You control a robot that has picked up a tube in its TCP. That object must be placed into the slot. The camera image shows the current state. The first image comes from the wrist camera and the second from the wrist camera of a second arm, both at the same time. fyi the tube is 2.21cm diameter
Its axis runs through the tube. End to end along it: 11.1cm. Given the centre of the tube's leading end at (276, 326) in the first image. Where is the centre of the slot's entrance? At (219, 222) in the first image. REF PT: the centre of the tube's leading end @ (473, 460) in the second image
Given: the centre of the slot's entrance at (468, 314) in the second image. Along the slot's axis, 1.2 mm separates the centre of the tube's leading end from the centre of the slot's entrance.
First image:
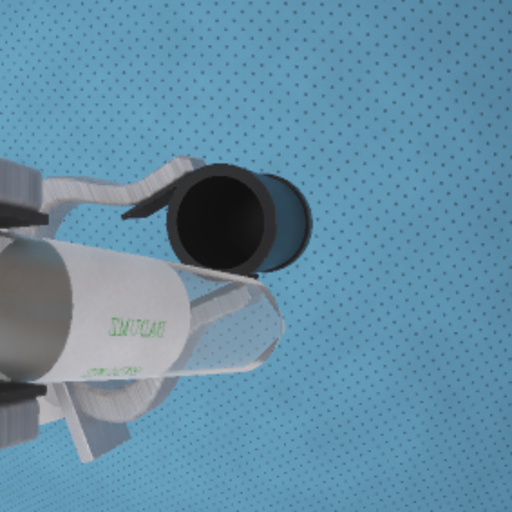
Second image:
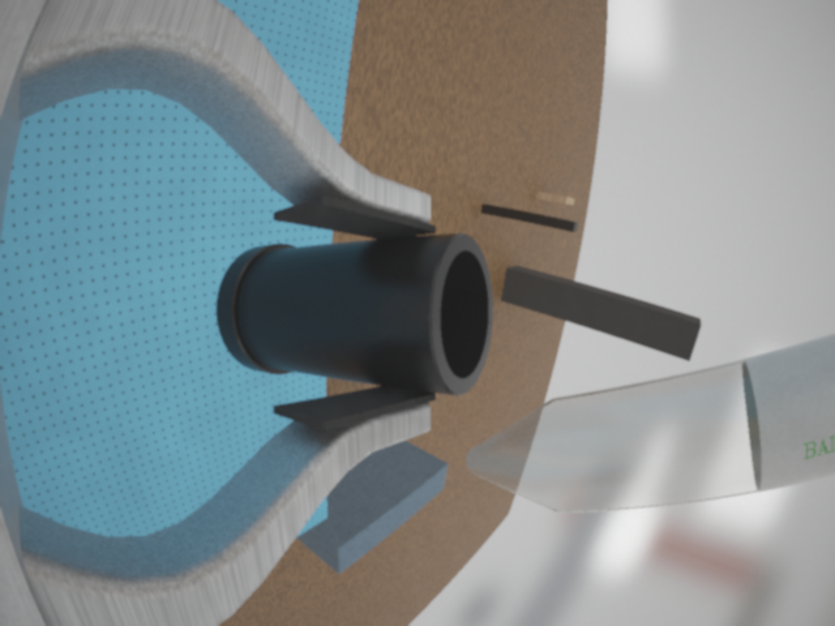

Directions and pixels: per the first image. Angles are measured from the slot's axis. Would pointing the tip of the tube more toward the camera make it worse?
Yes

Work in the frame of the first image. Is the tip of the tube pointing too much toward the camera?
Yes

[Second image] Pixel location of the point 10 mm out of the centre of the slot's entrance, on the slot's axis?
(517, 316)

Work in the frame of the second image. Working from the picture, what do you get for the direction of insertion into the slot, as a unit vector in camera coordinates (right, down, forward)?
[-0.88, -0.03, 0.48]

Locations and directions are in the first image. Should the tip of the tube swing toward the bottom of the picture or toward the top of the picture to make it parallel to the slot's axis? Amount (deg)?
14° up

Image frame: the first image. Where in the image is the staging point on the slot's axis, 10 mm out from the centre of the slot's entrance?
(207, 222)

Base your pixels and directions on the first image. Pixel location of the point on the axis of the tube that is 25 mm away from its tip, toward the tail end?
(227, 323)

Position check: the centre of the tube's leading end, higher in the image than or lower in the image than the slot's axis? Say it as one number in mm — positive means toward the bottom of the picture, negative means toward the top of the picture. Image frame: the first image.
30

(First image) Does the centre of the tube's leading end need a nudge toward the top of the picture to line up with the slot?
yes

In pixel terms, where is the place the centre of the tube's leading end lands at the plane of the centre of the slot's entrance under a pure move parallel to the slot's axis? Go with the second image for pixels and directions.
(468, 460)

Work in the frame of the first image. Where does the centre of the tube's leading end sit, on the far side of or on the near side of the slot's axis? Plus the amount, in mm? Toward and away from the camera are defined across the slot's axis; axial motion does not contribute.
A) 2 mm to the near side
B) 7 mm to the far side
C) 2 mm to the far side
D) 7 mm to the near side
D

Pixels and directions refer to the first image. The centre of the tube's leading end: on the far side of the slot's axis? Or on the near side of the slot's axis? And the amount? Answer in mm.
7 mm to the near side

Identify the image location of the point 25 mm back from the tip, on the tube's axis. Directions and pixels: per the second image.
(587, 452)

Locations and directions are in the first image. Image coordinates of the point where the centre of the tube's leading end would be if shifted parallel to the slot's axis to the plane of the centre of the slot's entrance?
(277, 325)

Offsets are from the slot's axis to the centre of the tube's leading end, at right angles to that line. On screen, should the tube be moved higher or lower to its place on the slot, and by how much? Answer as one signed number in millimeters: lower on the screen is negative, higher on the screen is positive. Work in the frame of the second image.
+30 mm
